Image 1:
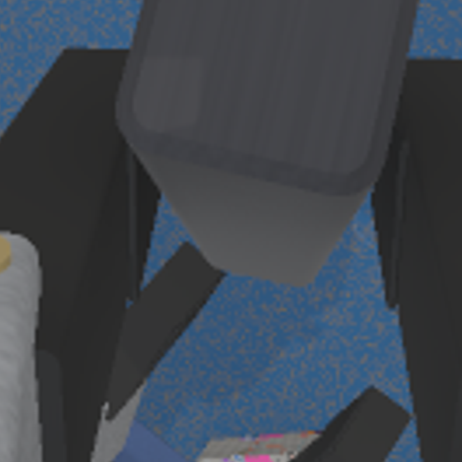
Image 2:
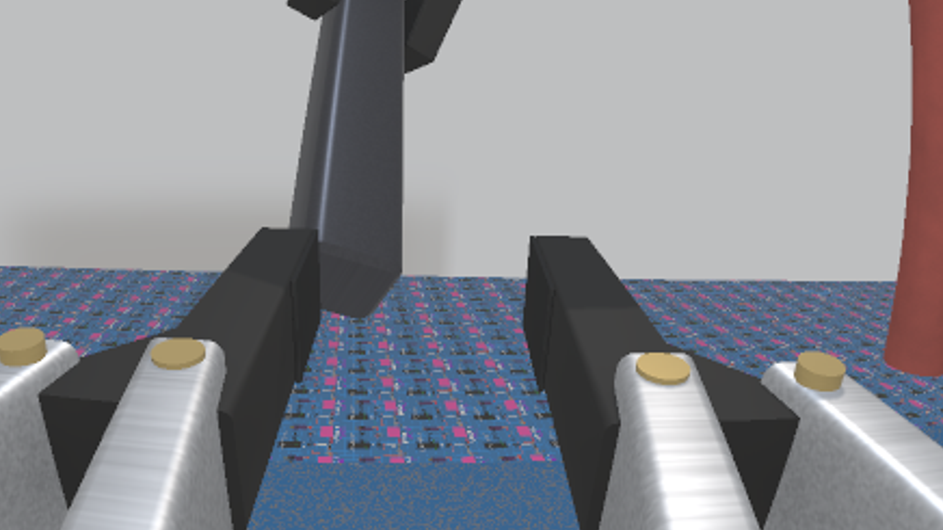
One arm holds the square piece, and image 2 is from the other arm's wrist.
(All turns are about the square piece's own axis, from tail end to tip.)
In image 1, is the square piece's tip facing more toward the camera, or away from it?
Away

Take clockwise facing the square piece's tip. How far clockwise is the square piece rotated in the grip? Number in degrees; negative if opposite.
-12
